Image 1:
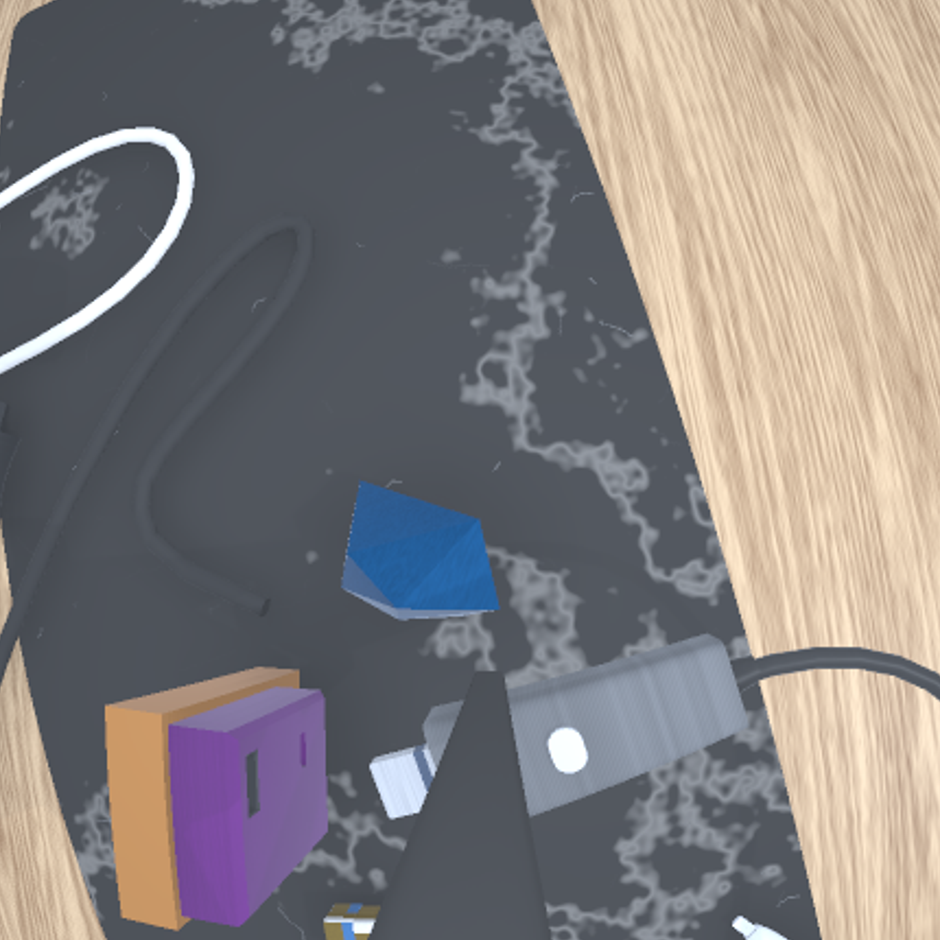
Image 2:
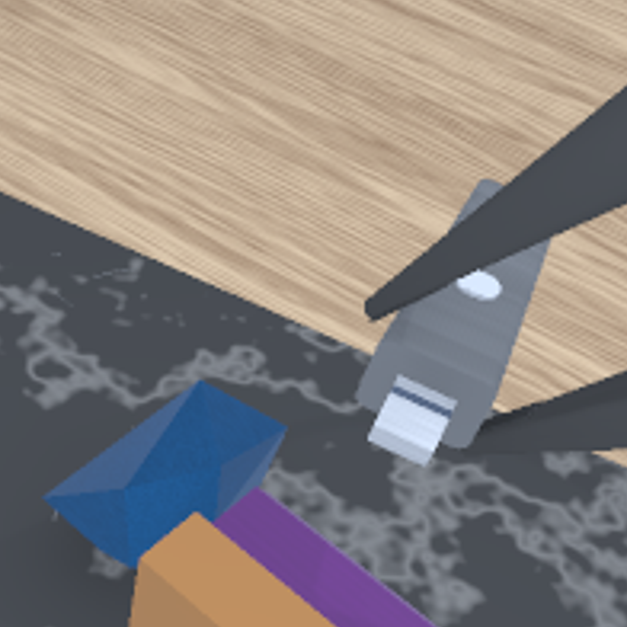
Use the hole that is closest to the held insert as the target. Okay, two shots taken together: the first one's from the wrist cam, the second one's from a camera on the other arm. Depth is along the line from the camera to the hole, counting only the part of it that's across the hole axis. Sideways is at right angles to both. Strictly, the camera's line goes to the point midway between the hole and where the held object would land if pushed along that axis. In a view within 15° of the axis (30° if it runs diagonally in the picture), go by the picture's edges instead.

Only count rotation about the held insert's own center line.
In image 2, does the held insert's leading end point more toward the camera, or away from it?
Toward

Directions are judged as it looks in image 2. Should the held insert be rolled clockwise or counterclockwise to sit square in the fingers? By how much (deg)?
30 degrees clockwise

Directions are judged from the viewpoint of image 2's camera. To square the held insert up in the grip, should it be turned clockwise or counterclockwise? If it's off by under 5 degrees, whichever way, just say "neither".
Clockwise

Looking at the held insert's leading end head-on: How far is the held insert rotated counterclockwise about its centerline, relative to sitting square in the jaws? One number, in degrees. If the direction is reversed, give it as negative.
30

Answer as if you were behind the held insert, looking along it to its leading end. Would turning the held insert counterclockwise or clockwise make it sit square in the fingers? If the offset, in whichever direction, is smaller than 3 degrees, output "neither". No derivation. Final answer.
Counterclockwise
